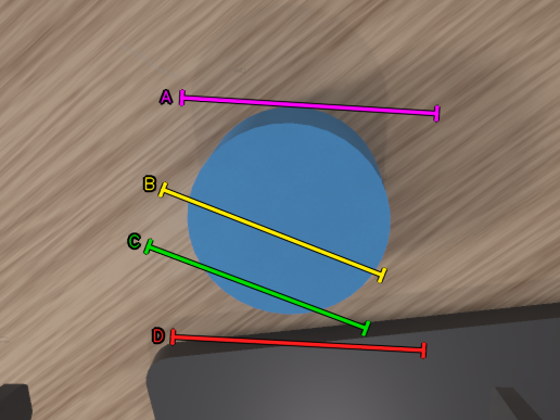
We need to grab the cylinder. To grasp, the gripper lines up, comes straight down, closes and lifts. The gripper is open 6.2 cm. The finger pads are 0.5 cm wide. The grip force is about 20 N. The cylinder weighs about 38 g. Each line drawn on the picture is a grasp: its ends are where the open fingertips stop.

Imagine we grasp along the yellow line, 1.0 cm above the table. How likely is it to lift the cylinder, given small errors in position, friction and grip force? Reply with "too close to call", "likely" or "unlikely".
likely
